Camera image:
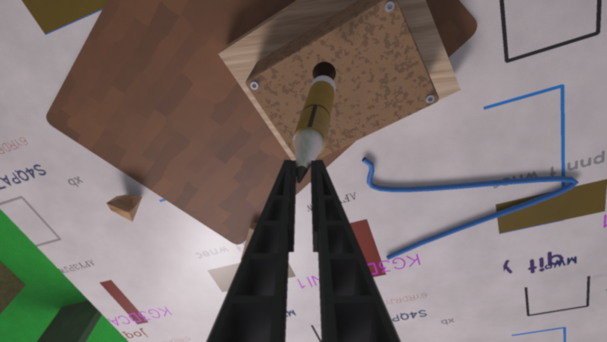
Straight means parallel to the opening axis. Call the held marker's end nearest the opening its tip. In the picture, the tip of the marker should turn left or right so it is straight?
left

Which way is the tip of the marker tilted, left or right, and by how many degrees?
Right, 4 degrees
